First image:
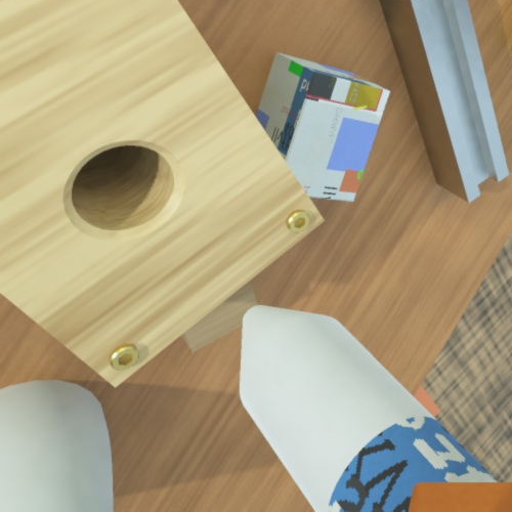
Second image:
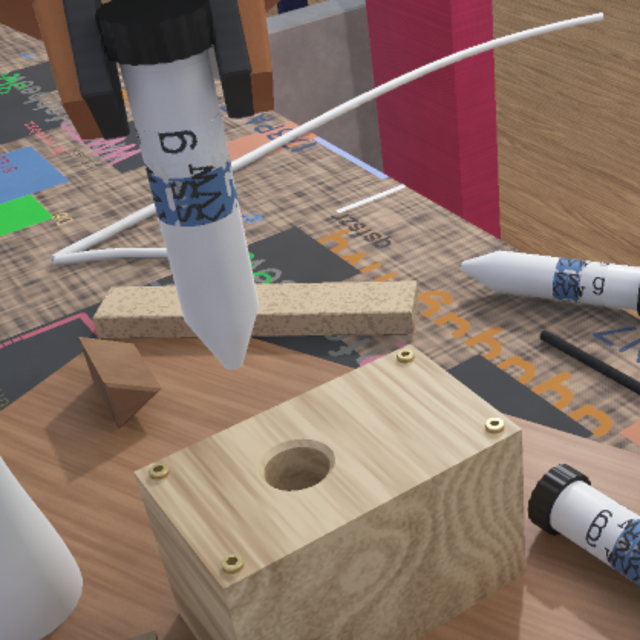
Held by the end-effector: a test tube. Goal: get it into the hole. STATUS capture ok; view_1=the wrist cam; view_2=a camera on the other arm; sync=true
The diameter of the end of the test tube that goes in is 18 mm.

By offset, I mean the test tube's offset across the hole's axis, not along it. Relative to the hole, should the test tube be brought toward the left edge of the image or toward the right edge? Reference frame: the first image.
It should be brought toward the left edge.
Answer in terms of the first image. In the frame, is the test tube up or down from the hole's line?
It's down from the line in the frame.
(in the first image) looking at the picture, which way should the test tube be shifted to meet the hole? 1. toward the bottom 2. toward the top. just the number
2
